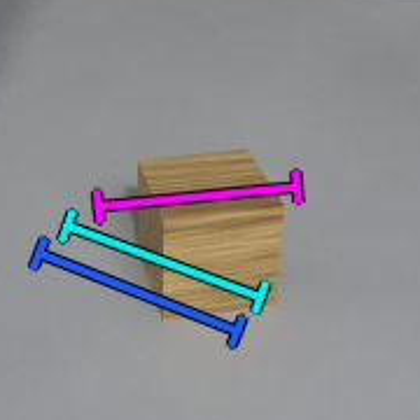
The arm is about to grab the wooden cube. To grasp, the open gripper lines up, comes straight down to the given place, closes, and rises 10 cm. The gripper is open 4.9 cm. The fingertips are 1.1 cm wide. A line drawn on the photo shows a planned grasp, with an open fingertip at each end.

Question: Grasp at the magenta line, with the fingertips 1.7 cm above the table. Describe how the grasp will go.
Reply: It's held firmly, and lifts cleanly.
